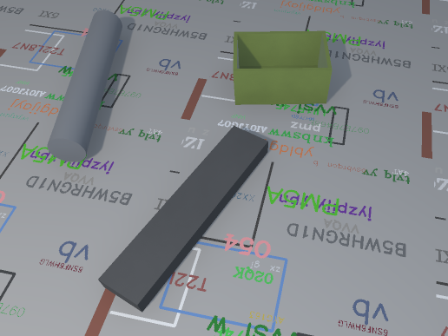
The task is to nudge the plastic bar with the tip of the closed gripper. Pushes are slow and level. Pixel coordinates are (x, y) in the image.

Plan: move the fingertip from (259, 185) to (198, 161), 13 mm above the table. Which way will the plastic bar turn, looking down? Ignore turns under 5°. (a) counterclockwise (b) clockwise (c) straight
a
